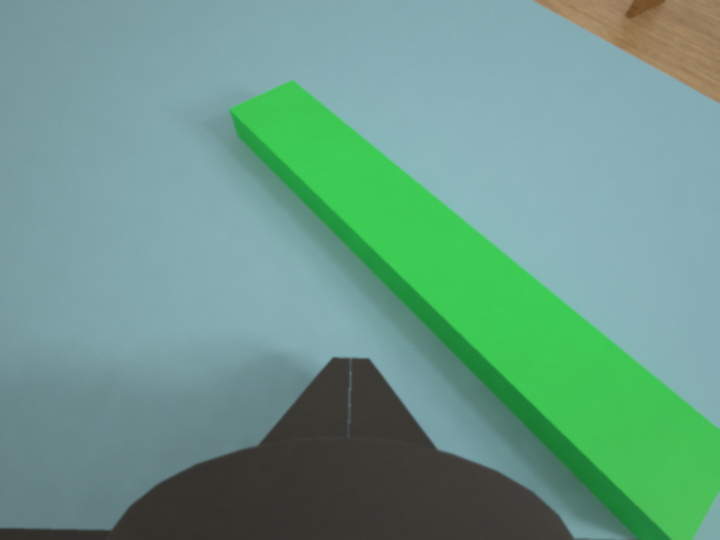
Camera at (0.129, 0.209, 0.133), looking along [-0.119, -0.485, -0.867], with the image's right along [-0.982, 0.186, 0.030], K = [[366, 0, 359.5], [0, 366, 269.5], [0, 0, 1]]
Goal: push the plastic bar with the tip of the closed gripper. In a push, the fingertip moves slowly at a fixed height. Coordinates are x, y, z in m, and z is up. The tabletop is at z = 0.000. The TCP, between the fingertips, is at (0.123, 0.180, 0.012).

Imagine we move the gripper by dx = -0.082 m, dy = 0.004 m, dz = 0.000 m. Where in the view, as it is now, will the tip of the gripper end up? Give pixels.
(583, 345)

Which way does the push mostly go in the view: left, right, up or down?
right

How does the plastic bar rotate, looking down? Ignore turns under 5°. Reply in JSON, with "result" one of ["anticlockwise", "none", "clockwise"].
{"result": "anticlockwise"}

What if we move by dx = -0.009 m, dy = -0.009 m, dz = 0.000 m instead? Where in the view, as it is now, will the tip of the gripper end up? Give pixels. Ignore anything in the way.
(372, 345)

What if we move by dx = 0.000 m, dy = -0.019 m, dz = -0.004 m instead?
(341, 326)

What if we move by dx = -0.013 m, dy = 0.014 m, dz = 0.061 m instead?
(440, 355)
